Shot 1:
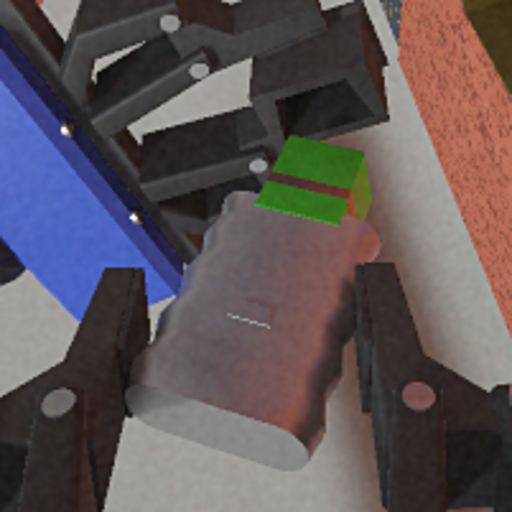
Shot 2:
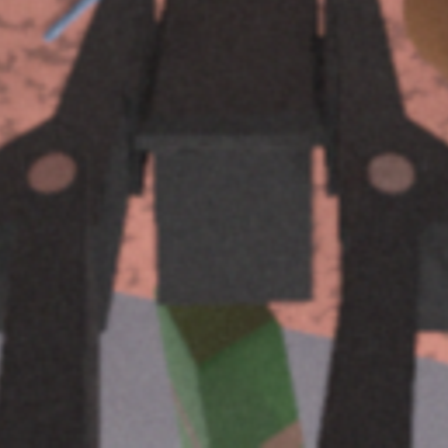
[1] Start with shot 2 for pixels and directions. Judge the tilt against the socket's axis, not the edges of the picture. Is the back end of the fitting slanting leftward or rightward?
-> It slants rightward.
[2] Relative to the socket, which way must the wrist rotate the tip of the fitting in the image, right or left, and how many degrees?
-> Right, 10 degrees
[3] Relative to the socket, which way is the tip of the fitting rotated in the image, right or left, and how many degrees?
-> Left, 10 degrees
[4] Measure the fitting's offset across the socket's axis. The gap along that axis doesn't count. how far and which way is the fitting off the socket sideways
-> 3.5 mm left
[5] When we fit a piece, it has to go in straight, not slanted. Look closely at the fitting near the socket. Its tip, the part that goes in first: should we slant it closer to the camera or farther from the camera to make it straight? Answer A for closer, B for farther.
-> A
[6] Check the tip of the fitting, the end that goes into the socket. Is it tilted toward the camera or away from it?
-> Away from it
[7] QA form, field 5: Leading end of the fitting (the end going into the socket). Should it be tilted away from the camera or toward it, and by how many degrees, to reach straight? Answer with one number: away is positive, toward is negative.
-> -15°
